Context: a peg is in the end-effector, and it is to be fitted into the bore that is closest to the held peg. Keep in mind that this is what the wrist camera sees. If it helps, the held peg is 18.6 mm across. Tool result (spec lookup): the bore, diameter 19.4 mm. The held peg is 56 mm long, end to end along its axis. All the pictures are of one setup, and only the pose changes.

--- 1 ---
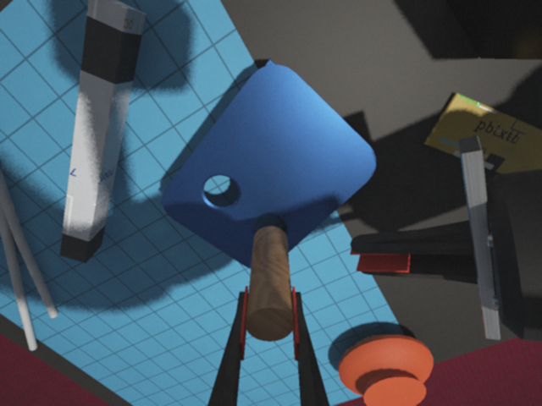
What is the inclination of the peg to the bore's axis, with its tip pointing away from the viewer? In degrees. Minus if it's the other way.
0
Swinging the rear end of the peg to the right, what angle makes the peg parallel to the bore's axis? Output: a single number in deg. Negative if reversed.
0
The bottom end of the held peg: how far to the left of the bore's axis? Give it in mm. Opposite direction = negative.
0.0
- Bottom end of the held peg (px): [270, 240]
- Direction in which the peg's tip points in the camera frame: [0.00, -0.46, 0.89]

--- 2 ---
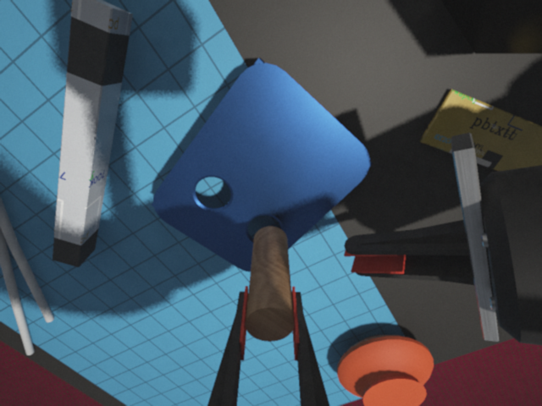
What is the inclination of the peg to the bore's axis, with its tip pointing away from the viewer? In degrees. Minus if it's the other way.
0
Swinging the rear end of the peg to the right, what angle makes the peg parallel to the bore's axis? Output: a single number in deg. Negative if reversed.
0
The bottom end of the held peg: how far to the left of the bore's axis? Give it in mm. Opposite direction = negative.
-3.7
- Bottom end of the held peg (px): [270, 240]
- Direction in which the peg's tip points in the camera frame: [0.00, -0.46, 0.89]

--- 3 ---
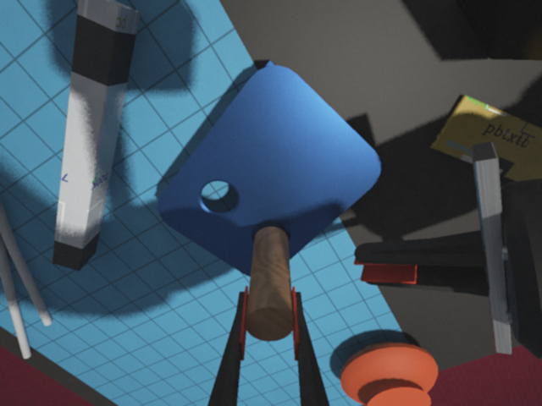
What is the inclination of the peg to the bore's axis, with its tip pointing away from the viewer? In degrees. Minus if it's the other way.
0
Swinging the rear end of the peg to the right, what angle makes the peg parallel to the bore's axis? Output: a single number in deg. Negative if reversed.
0
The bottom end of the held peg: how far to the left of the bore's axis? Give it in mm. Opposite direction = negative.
-0.2
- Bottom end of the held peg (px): [271, 240]
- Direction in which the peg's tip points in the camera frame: [0.01, -0.45, 0.89]

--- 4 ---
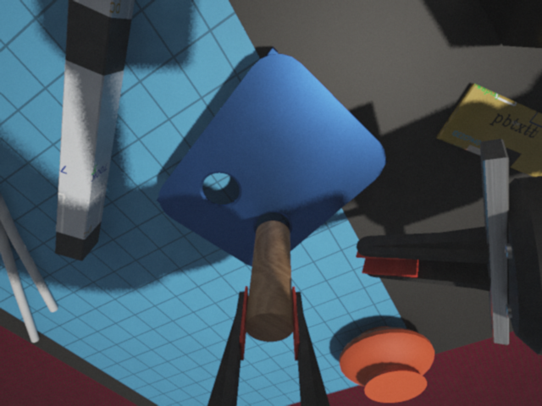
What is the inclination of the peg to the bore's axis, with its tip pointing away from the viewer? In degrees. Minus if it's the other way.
-2
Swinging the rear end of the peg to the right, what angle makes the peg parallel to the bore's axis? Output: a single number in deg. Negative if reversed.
2
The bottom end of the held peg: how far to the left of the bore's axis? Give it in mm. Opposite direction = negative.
0.0
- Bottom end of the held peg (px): [272, 234]
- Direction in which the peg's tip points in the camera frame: [0.03, -0.55, 0.84]

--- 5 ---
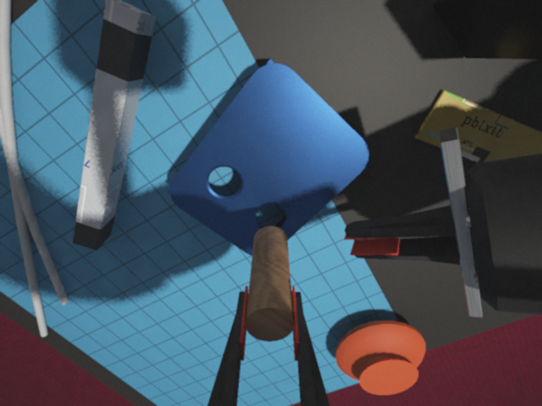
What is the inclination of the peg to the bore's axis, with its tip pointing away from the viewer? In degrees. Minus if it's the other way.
0
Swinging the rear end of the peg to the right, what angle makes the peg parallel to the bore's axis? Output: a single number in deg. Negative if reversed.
0
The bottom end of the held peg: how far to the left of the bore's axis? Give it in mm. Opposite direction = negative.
0.0
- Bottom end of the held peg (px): [270, 240]
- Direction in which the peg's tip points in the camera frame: [0.00, -0.46, 0.89]

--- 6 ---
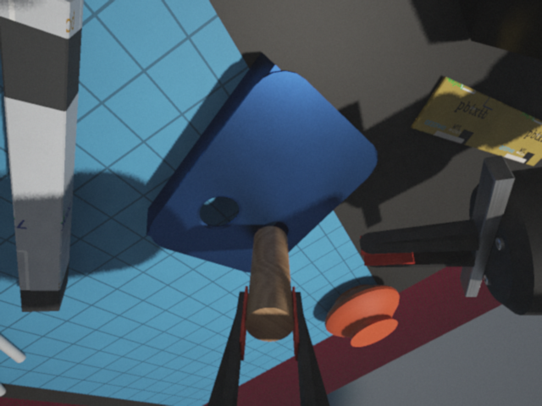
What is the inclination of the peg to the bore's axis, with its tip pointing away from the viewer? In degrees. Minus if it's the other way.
17
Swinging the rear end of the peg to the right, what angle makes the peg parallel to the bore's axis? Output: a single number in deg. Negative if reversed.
12
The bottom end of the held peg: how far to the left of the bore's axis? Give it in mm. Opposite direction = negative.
2.1
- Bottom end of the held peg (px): [270, 240]
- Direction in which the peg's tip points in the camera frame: [0.00, -0.46, 0.89]

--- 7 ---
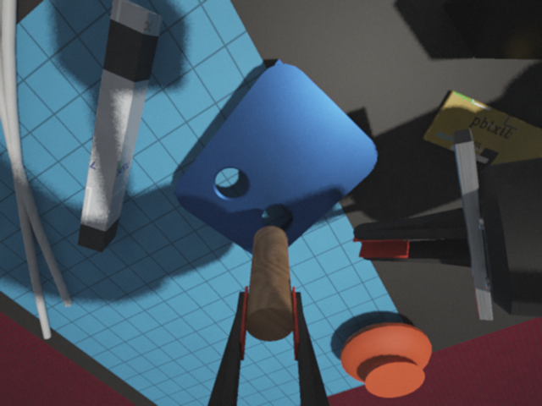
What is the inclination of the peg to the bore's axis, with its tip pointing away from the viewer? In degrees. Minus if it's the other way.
0
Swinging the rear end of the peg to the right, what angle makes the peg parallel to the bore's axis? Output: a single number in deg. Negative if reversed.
0
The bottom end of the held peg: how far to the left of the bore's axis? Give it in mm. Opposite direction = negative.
4.3
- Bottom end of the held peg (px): [270, 240]
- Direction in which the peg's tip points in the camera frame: [0.00, -0.46, 0.89]

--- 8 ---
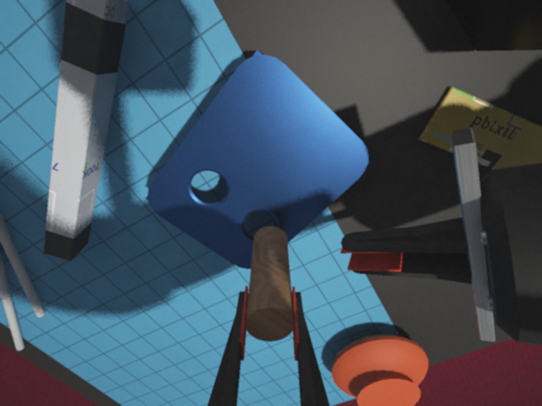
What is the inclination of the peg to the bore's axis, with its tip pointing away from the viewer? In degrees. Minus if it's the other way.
0
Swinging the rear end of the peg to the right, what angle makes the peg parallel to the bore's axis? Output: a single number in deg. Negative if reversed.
0
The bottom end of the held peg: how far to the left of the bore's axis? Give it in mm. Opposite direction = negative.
-6.0
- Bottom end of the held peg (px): [270, 240]
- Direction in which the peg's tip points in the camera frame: [0.00, -0.46, 0.89]
